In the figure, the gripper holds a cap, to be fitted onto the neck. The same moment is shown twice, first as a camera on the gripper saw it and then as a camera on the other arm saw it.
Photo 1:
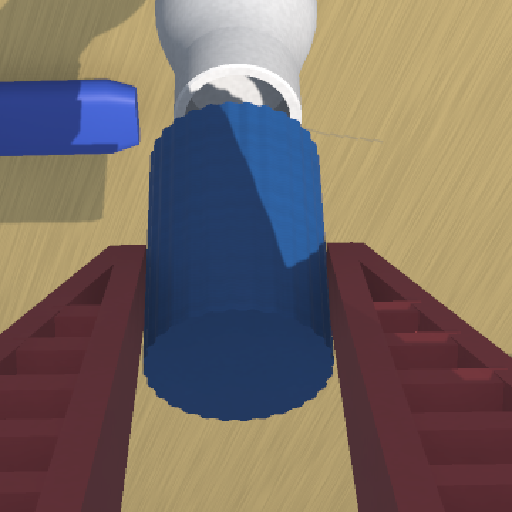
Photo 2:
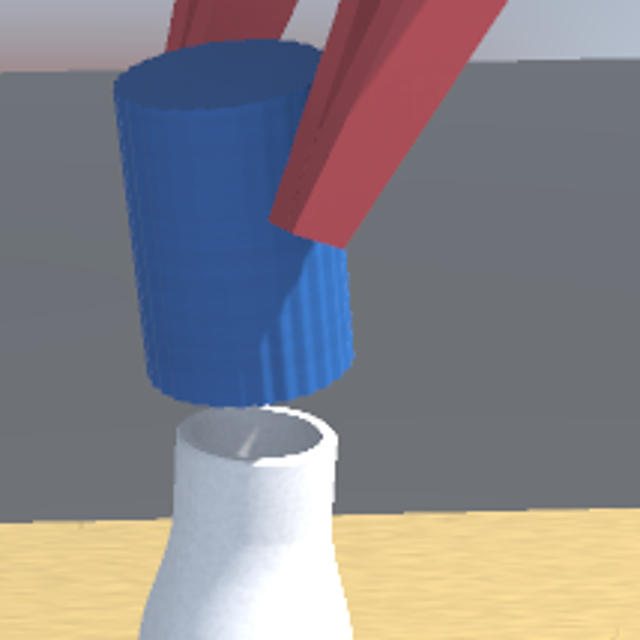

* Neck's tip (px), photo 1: (237, 119)
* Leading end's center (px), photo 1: (234, 162)
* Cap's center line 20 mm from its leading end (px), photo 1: (237, 286)
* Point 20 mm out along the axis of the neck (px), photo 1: (238, 216)
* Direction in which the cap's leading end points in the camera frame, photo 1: [-0.03, -0.73, 0.68]
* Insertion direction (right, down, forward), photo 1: [-0.03, -0.61, 0.79]
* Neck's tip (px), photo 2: (256, 432)
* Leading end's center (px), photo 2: (249, 362)
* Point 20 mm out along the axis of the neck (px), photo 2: (266, 251)
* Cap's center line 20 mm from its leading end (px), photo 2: (231, 182)
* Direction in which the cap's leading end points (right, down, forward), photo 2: [0.17, 0.89, 0.43]
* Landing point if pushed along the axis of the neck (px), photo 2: (245, 432)
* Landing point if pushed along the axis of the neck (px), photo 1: (234, 125)

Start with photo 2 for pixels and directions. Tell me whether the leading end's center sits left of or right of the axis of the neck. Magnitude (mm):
1.1 mm left

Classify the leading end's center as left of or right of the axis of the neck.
Left

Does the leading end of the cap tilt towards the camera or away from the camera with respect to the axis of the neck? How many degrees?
5° away

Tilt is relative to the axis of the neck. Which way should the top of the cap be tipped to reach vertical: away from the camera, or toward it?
away

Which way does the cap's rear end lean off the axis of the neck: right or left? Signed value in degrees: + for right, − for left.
-8

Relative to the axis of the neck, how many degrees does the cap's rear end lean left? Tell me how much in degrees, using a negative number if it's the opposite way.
+8

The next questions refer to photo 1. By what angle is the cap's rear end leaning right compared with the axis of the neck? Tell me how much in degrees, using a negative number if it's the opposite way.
0
